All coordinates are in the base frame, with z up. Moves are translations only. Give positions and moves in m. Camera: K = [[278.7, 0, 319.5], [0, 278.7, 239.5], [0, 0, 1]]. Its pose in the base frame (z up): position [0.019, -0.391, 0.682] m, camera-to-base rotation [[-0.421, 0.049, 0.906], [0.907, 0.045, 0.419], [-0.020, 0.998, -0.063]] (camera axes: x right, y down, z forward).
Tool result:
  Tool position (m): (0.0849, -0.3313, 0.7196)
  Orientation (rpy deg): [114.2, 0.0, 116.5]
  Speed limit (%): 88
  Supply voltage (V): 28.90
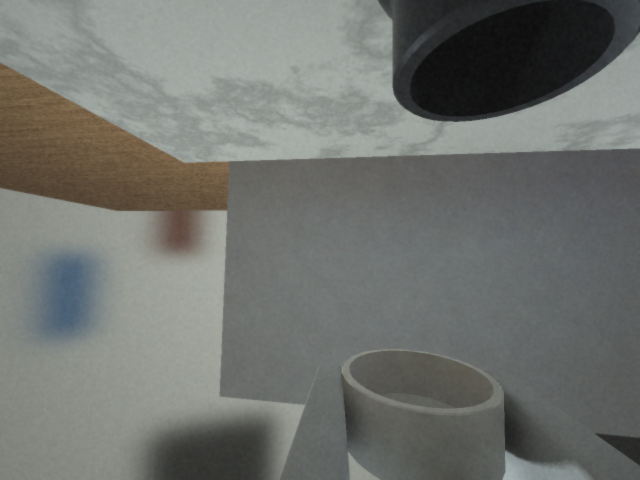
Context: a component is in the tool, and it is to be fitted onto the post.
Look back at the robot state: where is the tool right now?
(0.0849, -0.3313, 0.7196)
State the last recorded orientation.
[114.2, 0.0, 116.5]
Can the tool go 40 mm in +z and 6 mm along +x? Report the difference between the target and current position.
(0.0060, 0.0000, 0.0400)
